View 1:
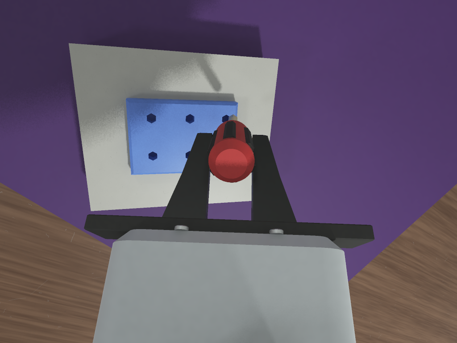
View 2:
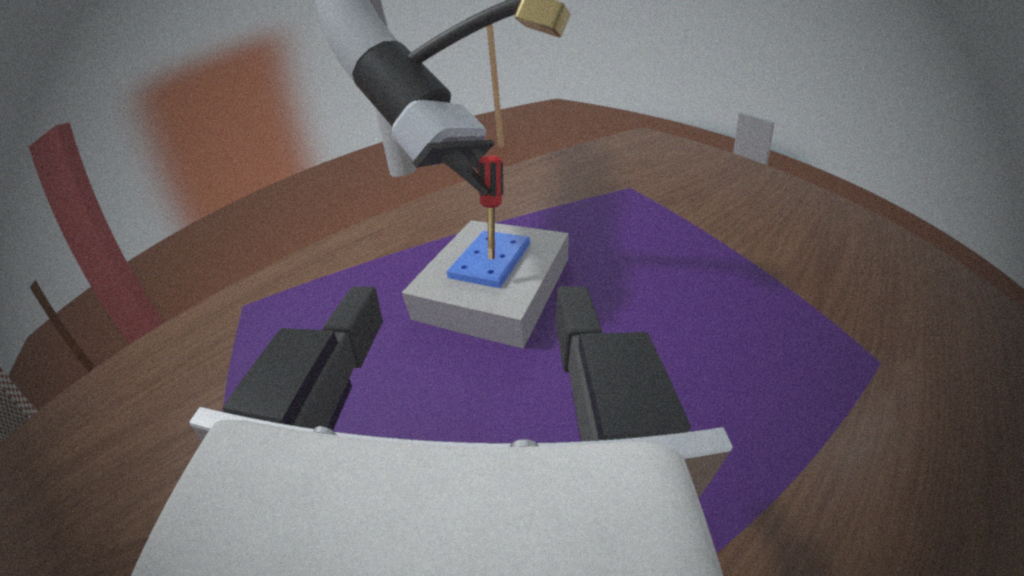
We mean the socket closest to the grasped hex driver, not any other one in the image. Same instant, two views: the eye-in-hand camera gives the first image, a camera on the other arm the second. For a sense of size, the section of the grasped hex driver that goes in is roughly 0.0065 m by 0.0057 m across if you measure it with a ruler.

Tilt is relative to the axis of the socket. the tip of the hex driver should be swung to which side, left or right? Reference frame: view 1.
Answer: left

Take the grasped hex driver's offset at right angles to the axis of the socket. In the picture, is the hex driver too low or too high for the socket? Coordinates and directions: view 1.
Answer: It's too high in the picture.

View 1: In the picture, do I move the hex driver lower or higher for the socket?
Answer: Move it lower in the picture.

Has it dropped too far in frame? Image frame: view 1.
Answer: No
